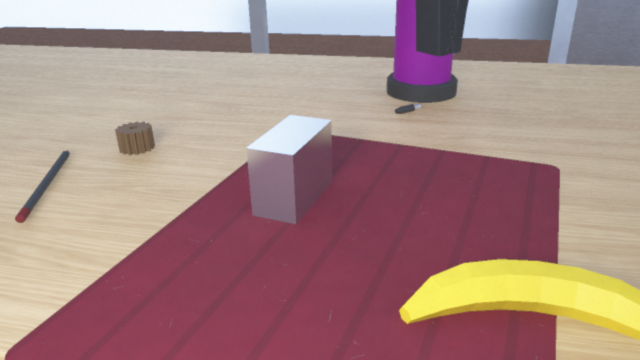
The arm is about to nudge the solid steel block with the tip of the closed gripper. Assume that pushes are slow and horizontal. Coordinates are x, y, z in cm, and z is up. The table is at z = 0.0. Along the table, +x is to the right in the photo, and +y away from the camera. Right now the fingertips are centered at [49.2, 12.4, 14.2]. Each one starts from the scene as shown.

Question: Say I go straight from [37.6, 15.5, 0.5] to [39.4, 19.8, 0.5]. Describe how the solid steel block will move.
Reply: It slides along with almost no turn.

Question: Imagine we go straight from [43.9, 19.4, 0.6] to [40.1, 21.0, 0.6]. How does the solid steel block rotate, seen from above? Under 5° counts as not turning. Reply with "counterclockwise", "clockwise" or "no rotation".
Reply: clockwise

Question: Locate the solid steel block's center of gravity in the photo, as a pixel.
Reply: [293, 166]

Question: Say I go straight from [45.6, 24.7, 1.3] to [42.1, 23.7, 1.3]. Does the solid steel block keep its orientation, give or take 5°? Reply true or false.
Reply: false

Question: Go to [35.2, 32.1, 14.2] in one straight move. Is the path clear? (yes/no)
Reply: yes

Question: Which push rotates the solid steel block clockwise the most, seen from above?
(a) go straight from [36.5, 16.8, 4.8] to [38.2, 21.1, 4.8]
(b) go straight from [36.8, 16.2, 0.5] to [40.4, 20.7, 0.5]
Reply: (a)
